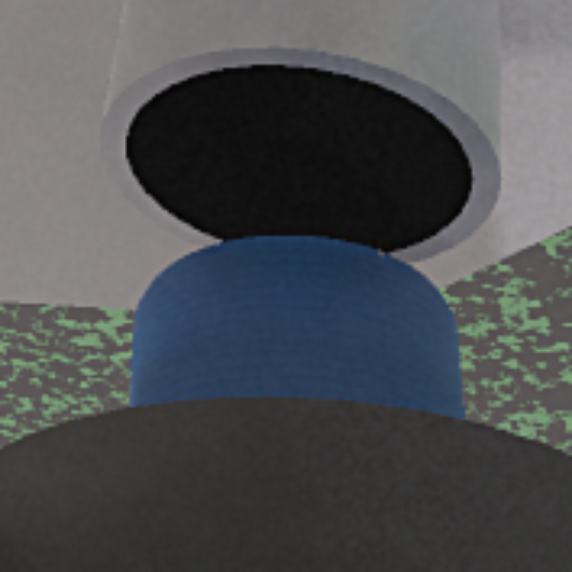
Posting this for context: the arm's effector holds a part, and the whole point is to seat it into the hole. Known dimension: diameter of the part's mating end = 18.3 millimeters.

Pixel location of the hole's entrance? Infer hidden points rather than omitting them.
[295, 168]

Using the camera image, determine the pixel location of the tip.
[293, 316]

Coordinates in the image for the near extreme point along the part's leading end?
[300, 235]

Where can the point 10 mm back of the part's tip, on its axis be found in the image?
[296, 490]

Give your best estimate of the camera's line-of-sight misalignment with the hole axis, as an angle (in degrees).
58

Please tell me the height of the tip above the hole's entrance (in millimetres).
5

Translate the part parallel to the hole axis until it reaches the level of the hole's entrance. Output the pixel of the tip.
[299, 244]

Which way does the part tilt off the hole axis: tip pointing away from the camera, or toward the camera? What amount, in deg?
1° away

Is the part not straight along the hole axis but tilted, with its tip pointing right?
No

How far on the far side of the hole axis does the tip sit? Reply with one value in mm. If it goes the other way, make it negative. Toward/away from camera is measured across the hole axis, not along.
8

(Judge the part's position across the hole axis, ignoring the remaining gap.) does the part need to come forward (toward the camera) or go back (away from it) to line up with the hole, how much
forward, 8 mm

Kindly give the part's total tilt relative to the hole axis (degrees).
5
